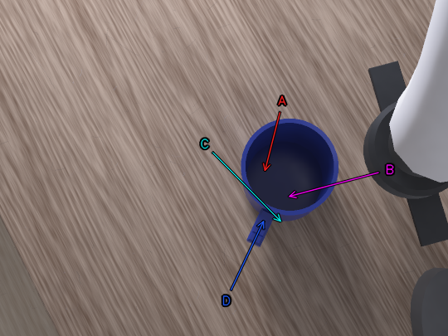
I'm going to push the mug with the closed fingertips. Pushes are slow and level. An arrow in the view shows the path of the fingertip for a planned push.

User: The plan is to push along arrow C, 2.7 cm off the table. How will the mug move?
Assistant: It slides, and turns counterclockwise by about 55° (seen from above).
